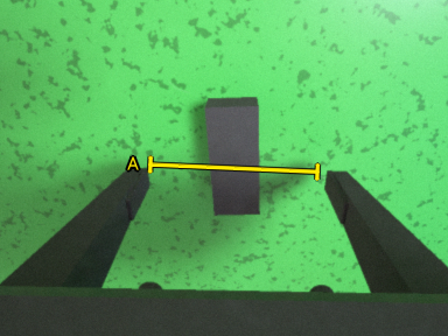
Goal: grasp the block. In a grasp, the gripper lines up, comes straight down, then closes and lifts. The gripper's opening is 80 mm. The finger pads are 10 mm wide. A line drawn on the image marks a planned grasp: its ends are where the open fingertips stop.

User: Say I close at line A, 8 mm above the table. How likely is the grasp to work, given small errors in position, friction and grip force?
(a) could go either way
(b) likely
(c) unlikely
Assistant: b
